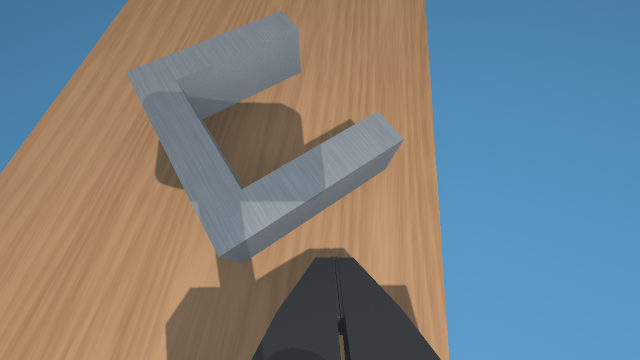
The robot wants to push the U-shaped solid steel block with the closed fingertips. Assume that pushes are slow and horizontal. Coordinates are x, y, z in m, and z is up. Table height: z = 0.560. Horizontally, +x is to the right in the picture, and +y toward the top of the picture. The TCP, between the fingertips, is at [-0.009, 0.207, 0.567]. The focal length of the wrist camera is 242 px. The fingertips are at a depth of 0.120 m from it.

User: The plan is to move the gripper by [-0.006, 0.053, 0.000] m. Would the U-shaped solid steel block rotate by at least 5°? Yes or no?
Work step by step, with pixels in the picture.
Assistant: The push goes from [333, 264] to [321, 169].
In the picture, it goes mostly up.
The center of mass is at [246, 132]. Projected to the push's height, it's at [251, 141].
The push's line passes right of the center of mass.
Pushing up, right of the center of mass, turns it counterclockwise.
Answer: Yes
